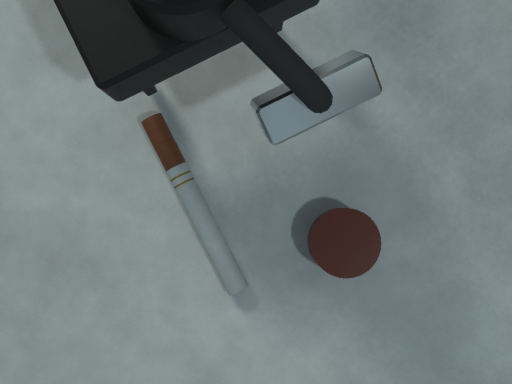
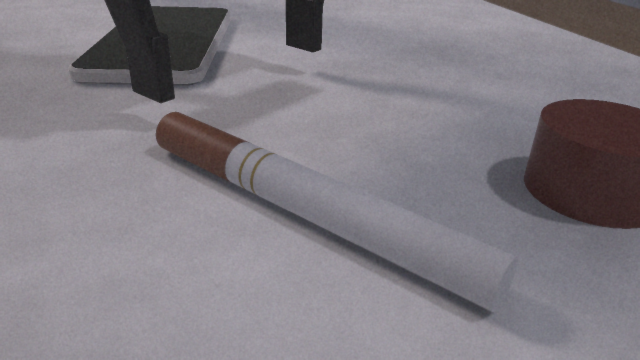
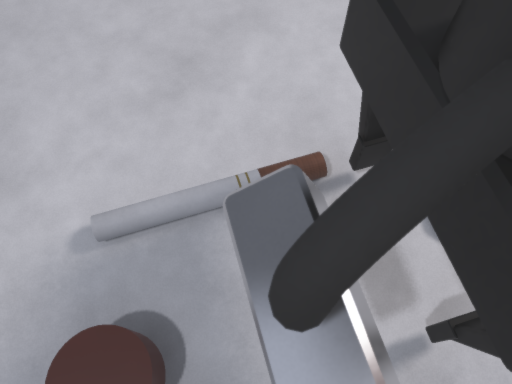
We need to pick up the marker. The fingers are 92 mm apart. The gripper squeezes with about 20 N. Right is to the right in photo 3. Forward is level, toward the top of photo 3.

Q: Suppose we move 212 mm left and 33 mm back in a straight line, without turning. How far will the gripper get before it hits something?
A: About 15 mm
